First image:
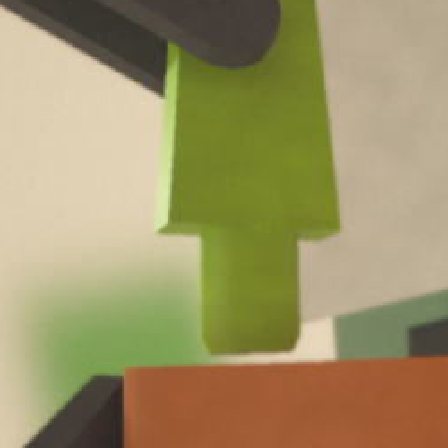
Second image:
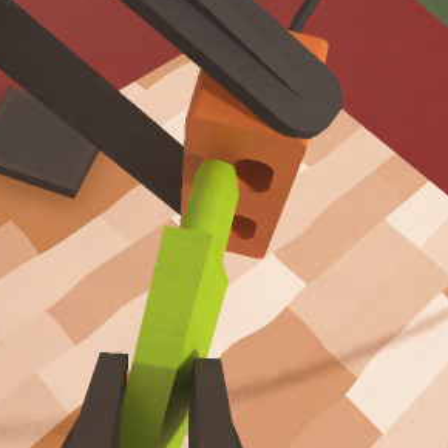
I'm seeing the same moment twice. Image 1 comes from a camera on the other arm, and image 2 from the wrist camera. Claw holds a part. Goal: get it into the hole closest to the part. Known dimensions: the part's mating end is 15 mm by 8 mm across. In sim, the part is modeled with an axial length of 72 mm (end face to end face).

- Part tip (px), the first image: (251, 353)
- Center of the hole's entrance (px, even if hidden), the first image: (255, 366)
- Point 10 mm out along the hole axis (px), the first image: (253, 302)
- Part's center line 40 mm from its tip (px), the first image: (246, 91)
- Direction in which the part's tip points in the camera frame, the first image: [0.05, 0.99, -0.14]
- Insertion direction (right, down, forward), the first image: [0.05, 0.99, -0.14]
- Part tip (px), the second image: (220, 174)
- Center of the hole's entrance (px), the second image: (251, 176)
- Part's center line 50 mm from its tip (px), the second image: (156, 419)
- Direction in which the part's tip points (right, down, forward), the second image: [0.23, -0.90, 0.36]
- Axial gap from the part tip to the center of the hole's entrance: 1.8 mm
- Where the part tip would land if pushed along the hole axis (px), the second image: (222, 166)
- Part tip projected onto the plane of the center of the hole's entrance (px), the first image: (251, 365)
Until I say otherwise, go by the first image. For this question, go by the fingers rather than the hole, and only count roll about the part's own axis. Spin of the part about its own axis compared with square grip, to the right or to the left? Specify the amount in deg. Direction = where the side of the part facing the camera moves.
Right, 12°
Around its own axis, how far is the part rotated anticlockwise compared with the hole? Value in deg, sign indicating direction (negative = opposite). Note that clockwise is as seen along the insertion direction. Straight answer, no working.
11
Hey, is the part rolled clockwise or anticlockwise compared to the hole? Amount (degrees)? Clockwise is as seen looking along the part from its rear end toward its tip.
Anticlockwise, 11°
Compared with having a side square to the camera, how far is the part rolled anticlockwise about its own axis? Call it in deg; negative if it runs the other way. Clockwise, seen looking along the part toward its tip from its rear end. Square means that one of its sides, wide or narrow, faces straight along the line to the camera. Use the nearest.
18
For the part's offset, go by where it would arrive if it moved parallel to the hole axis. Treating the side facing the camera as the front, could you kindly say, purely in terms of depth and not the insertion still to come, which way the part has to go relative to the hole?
Toward the back
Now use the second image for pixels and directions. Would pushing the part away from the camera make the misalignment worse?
No
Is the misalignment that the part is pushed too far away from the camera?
No
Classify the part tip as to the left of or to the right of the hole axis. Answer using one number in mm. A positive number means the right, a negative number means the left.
-6.4
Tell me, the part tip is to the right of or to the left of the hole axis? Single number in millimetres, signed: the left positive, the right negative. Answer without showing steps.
6.4
